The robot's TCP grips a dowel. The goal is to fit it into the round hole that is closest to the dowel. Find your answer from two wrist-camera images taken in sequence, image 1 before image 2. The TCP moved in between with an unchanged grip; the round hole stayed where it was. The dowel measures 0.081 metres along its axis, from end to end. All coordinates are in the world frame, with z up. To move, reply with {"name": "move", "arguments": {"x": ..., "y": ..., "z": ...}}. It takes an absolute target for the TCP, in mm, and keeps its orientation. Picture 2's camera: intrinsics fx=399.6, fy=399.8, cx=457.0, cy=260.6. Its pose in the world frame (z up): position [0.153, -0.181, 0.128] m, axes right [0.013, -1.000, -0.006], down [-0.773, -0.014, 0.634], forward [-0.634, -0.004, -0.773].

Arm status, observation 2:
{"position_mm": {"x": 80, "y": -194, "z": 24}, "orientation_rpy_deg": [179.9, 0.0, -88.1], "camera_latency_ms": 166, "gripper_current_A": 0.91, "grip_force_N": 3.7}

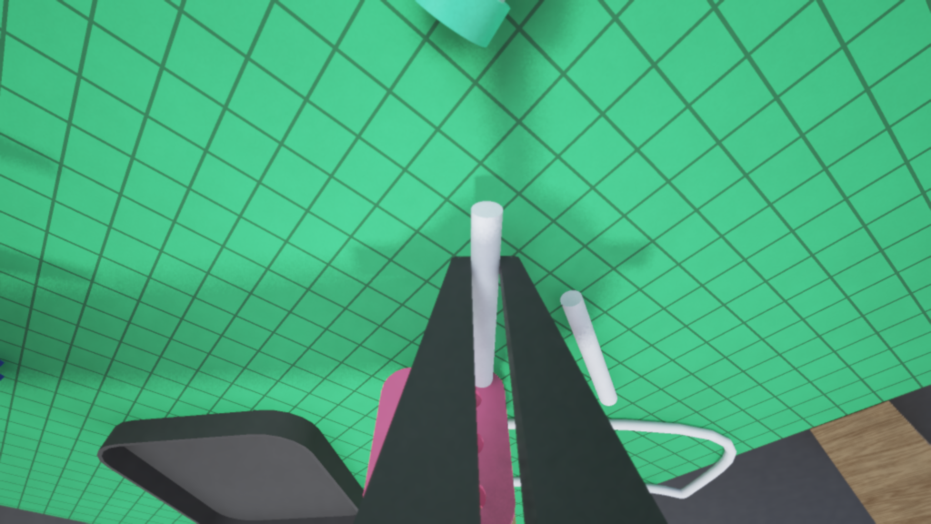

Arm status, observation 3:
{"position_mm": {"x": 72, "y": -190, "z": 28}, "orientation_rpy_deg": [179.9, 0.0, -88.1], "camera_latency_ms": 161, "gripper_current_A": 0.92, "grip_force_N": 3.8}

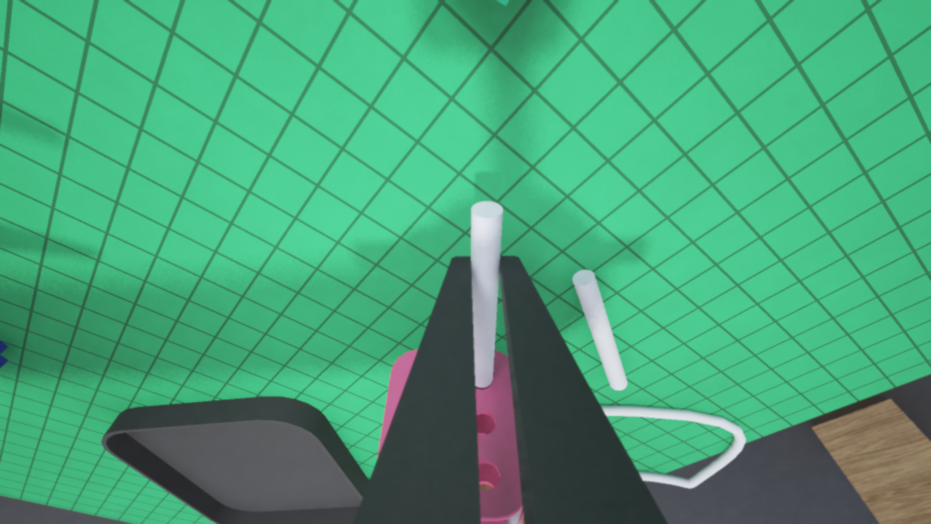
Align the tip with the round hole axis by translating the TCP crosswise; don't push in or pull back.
{"name": "move", "arguments": {"x": 72, "y": -190, "z": 28}}

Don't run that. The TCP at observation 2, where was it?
{"x": 80, "y": -194, "z": 24}

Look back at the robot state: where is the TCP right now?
{"x": 72, "y": -190, "z": 28}
